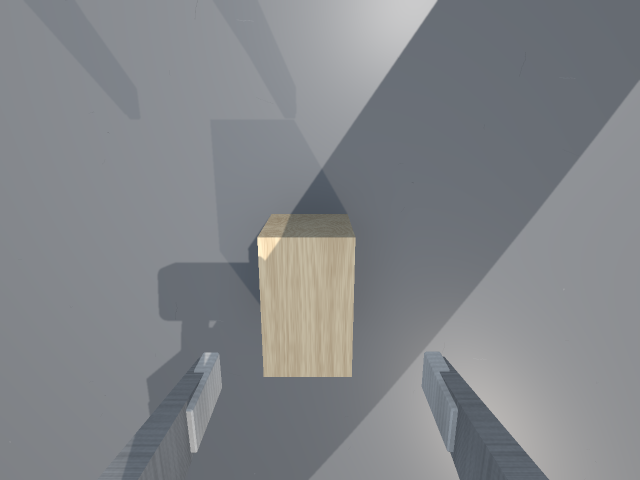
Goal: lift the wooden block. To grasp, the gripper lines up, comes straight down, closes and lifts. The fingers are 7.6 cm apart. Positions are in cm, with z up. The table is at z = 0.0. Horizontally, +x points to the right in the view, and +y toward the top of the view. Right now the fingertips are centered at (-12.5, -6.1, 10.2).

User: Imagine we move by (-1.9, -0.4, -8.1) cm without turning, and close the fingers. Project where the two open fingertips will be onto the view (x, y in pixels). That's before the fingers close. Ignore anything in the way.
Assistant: (224, 293) and (354, 293)

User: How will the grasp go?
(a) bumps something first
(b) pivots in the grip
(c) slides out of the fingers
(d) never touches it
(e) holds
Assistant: e

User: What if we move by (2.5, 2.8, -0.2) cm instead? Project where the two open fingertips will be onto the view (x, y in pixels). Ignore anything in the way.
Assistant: (286, 299) and (496, 298)

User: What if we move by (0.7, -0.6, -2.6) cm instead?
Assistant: (252, 346) and (422, 346)

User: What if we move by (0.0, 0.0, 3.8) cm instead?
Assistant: (186, 451) and (457, 450)

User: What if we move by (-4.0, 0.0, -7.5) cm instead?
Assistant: (184, 291) and (318, 290)
